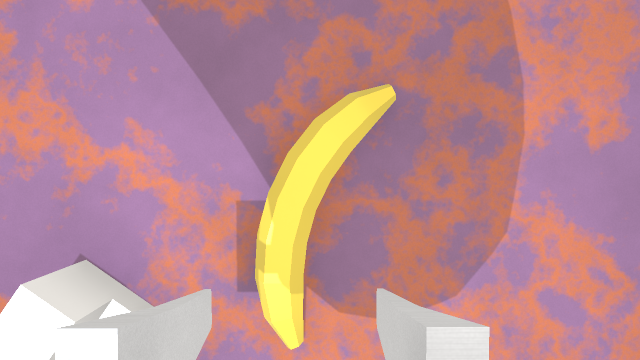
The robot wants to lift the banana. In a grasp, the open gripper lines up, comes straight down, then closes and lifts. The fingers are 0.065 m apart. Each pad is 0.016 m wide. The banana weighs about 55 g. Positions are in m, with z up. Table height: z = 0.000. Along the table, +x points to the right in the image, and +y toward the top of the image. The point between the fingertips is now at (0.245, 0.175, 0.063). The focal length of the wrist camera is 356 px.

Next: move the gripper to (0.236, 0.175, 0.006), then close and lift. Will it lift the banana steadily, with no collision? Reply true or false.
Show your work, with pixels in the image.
Open fingertips: (226, 268) and (344, 268)
Their height above the table: 0.006 m
Way in: clear.
The fingers overlap it by 0.017 m from their tips.
Width at the pads: 0.026 m
Once gripped, the pads press on it head-on.
Weight: about 55 g
Center of mass: (304, 205), 0.039 m horizontally from the middle of where it's gripped
The pads can hold that.
Answer: true

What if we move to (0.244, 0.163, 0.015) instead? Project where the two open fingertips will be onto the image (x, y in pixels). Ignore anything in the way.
(236, 295) and (359, 294)

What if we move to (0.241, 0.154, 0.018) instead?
(230, 314) and (355, 313)

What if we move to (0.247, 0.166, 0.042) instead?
(228, 310) and (372, 309)
